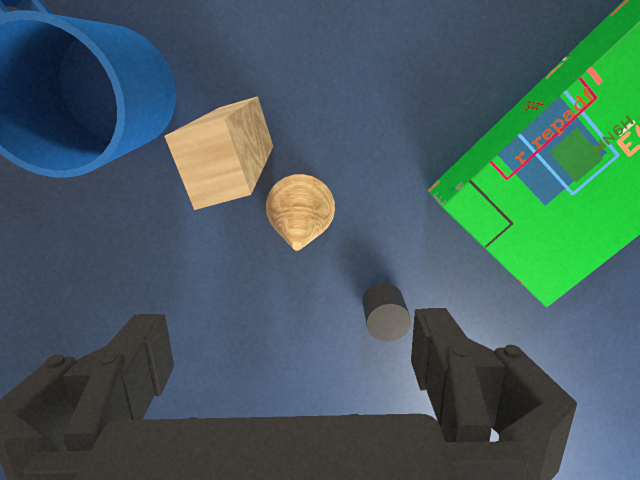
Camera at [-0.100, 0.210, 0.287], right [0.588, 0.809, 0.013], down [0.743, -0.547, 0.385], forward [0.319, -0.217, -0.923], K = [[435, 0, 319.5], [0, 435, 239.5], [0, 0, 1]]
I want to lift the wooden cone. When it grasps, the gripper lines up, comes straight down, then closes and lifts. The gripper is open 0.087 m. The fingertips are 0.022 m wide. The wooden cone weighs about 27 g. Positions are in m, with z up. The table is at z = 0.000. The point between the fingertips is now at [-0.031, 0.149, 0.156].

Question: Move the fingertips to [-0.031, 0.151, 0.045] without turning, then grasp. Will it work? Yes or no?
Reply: Yes

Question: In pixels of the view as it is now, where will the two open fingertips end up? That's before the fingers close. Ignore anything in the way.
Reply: [228, 225] and [374, 222]
